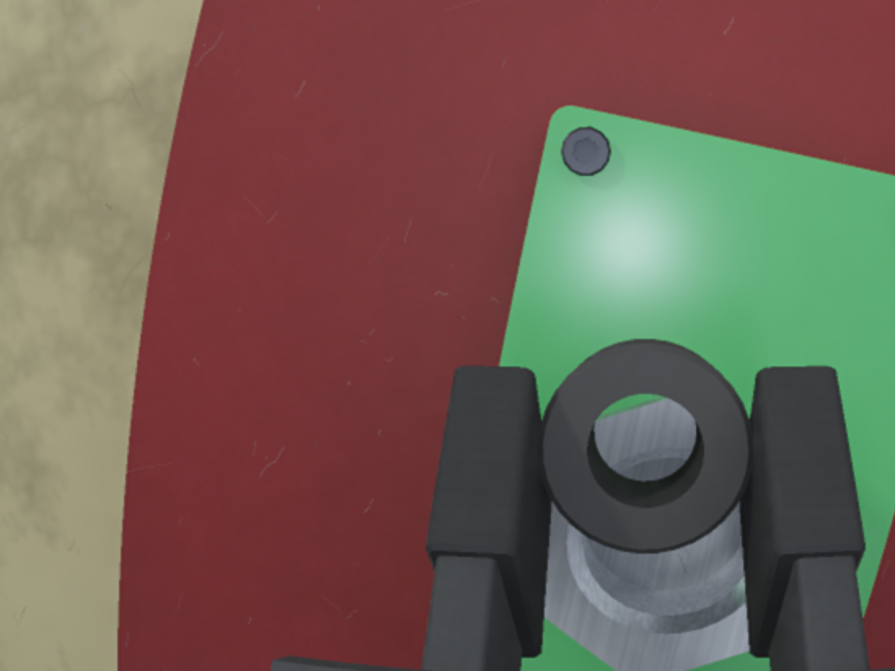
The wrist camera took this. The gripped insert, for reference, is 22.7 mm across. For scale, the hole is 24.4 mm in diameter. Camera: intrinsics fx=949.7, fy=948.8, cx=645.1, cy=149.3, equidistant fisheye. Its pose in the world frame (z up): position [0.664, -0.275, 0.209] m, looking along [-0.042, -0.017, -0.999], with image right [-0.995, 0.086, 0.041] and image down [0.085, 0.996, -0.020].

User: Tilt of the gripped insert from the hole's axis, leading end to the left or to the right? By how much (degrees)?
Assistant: Right, 1 degree

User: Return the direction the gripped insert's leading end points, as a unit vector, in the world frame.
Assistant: [-0.02, 0.14, -0.99]

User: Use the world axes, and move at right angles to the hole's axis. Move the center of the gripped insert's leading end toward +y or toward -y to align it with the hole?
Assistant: +y

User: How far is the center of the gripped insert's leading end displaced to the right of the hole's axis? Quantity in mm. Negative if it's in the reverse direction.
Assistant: -0.9

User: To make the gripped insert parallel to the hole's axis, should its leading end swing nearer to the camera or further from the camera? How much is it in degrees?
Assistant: Nearer, 8 degrees

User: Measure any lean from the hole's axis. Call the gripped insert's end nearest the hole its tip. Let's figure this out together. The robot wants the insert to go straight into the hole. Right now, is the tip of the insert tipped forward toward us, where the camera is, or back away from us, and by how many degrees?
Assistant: Back away from us, 8 degrees.

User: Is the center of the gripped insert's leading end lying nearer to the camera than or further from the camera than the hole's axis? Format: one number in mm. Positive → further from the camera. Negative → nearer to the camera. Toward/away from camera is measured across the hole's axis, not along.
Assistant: -20.2

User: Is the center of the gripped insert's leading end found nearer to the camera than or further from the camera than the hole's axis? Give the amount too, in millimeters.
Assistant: Nearer, 20.2 mm

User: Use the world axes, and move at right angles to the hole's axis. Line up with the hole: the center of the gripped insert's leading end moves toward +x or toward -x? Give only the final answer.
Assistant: -x

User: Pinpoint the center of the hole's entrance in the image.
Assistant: (671, 544)

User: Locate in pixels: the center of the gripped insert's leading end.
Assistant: (645, 431)

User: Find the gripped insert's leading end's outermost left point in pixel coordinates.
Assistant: (552, 445)

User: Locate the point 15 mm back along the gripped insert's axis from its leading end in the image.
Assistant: (645, 450)

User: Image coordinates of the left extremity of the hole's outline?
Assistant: (583, 557)

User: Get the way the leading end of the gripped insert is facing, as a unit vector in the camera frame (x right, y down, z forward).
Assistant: [0.00, 0.16, 0.99]

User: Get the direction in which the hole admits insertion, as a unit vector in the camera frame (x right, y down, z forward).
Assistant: [-0.04, 0.02, 1.00]

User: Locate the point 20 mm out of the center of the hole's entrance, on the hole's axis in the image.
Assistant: (682, 608)

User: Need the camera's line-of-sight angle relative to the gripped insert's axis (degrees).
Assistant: 8 degrees

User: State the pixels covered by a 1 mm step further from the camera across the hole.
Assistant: 6.6

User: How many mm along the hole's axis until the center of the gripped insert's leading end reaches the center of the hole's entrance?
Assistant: 11.8 mm

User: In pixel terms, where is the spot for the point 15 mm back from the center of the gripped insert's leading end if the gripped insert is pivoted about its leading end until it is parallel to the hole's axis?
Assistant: (651, 470)

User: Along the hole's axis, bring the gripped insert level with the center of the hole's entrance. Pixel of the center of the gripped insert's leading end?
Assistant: (641, 407)
